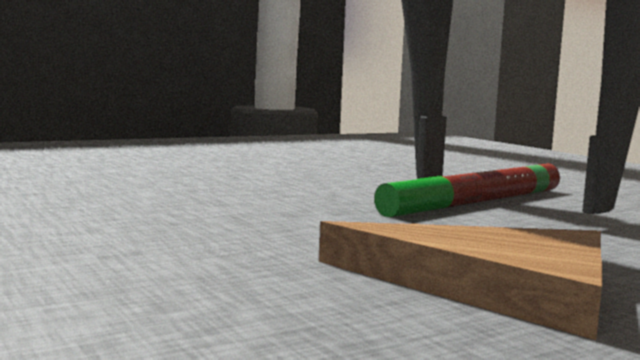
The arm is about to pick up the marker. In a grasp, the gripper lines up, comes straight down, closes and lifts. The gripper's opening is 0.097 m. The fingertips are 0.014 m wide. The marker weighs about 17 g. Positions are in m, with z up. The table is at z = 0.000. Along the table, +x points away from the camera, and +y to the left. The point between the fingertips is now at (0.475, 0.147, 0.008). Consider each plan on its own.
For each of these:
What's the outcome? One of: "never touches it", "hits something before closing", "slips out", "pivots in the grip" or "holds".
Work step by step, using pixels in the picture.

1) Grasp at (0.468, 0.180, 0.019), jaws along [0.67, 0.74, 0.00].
Open fingertips: (368, 159) and (535, 184)
Their height above the table: 0.019 m
Way in: clear.
Between the pads: nothing. They close 0.003 m short of it.
Answer: never touches it

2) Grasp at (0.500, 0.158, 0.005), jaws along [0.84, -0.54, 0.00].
Open fingertips: (436, 201) and (501, 179)
Their height above the table: 0.005 m
Way in: a finger hits the marker at (427, 178).
Answer: hits something before closing

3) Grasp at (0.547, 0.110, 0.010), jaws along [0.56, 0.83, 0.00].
Open fingertips: (462, 162) and (621, 181)
Their height above the table: 0.010 m
Way in: clear.
The fingers overlap it by 0.006 m from their tips.
They meet a corner or a slope.
That's too steep for friction to hold.
Answer: slips out

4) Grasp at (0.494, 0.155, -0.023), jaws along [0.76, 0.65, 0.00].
Open fingertips: (410, 225) and (557, 262)
Their height above the table: -0.023 m
Way in: a finger hits the table at (403, 188).
Answer: hits something before closing

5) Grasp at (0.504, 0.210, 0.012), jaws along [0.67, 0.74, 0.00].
Open fingertips: (311, 162) and (452, 185)
Their height above the table: 0.012 m
Way in: a finger hits the marker at (462, 177).
Answer: hits something before closing
